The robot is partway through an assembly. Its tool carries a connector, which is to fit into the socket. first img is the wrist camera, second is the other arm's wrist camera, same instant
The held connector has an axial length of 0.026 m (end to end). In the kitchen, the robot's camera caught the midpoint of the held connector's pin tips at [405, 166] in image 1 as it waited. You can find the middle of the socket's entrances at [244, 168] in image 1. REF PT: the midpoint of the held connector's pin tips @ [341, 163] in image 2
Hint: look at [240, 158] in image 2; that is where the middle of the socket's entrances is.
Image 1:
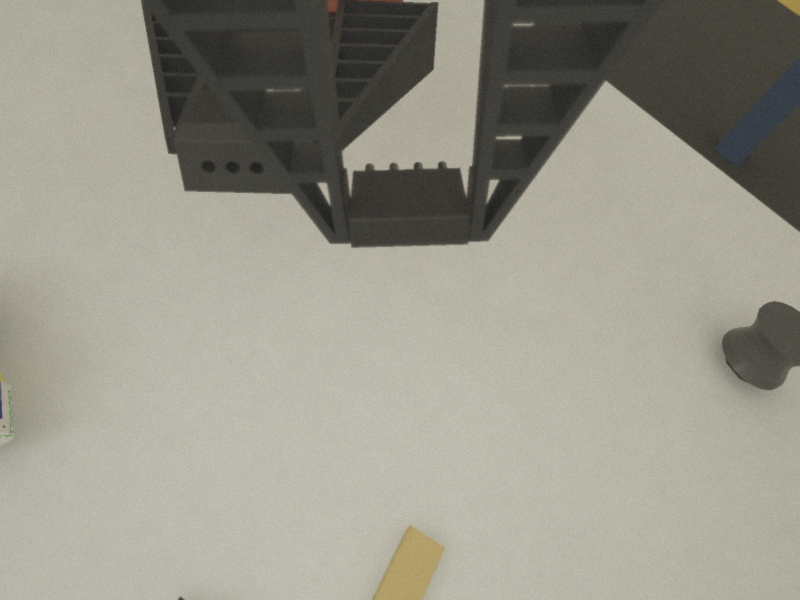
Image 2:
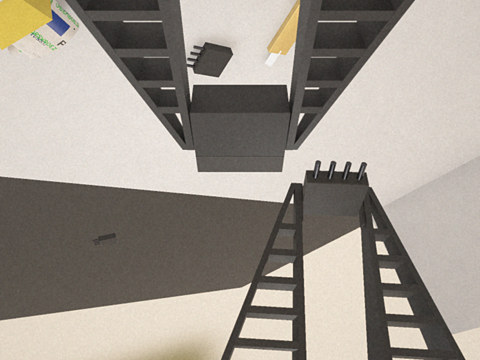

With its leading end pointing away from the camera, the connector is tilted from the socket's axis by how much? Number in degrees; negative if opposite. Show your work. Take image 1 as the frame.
If it were straight, the connector would be seen about 29° from end-on
It's seen about 26° from end-on
Its back end leans 29 - 26 = 3° closer to the camera, so its leading end points farther from the camera
So: +3
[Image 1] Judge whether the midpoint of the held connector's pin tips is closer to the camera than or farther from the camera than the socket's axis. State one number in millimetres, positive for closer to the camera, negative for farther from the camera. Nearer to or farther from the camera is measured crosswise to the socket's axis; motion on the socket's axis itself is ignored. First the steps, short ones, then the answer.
Image 1: leading end at [405, 166], socket at [244, 168]
Image 2: leading end at [341, 163], socket at [240, 158]
Let g be the gap along the axis, d the offset away from image 1's camera, and s the offset to the right in image 1
s ≈ 33.1 mm
In image 1 it looks -12.8 mm out along the axis: 0.52 g + 0.83 d - 0.19 s = -12.8
In image 2 it looks 1.4 mm out along the axis: 0.66 g - 0.74 d - 0.14 s = 1.4
Solving: g = 0.2 mm, d = -8.0 mm
So: +8.0
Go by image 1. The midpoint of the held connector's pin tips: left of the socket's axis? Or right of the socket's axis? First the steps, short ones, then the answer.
Leading end at [405, 166], socket at [244, 168]
Gap along the axis ≈ 0.3 mm
Pushed straight in, it lands at [405, 165]
Its miss has a component of 158.7 px right
Scale that way ≈ 4.79 px/mm
Offset = 158.7 / 4.79 = 33.1 mm
So: right
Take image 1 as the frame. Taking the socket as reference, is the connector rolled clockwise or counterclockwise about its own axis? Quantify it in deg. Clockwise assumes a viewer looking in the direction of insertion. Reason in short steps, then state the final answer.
Across its leading end, its midline runs from [365, 167] to [446, 165]
Matched to the socket, that would run from [365, 165] to [446, 167]
So it's rolled about 3° counterclockwise
So: counterclockwise, 3 deg
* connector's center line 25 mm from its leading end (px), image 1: [409, 229]
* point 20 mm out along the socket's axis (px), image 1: [225, 221]
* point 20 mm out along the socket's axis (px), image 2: [240, 193]
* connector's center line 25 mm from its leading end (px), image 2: [328, 207]
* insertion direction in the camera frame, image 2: [0.00, -0.62, -0.79]
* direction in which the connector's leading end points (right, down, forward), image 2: [-0.01, -0.65, -0.76]
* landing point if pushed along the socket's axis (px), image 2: [341, 162]
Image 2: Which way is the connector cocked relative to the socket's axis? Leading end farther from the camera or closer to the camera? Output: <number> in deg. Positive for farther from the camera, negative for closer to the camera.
+2
